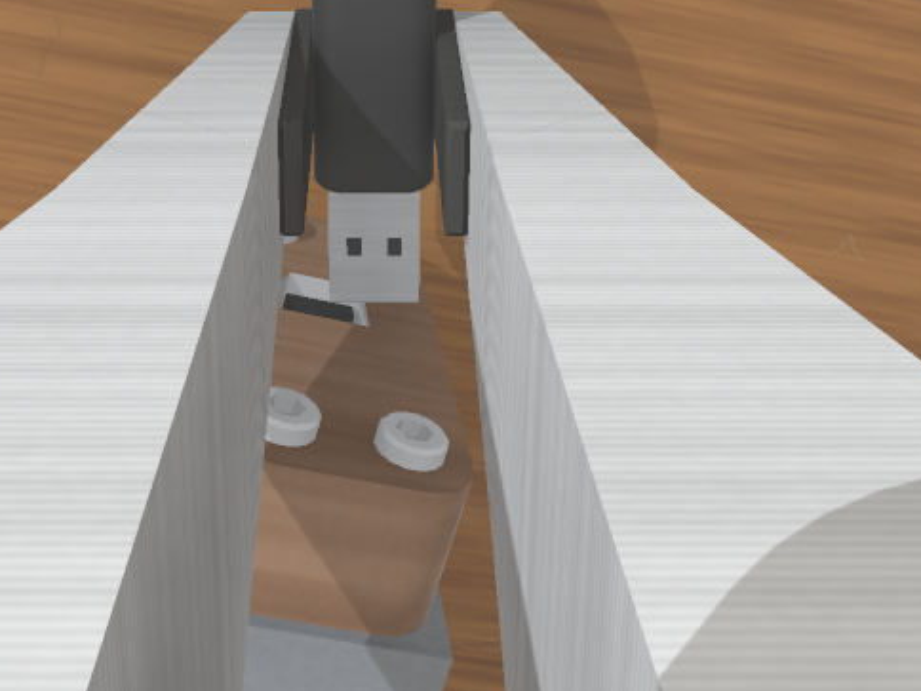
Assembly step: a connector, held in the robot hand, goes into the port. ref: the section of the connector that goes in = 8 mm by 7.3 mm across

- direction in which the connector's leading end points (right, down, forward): [0.00, 0.95, 0.32]
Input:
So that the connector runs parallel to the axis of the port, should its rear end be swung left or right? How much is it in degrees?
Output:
right, 15°
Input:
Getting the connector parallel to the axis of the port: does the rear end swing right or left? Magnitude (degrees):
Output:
right, 15°
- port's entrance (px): (322, 297)
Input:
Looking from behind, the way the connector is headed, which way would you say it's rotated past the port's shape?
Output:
Clockwise.
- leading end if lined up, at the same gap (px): (330, 267)
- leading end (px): (374, 283)
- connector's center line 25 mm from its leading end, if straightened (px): (450, 30)
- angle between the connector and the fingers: 90°
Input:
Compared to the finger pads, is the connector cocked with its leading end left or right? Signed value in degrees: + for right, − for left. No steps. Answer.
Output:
0
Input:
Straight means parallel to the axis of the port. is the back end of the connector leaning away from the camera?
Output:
no
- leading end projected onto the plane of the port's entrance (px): (365, 313)
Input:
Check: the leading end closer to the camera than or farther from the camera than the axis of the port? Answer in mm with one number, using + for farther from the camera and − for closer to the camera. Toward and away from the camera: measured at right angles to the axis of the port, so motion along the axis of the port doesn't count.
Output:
-0.6
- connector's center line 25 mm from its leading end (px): (374, 25)
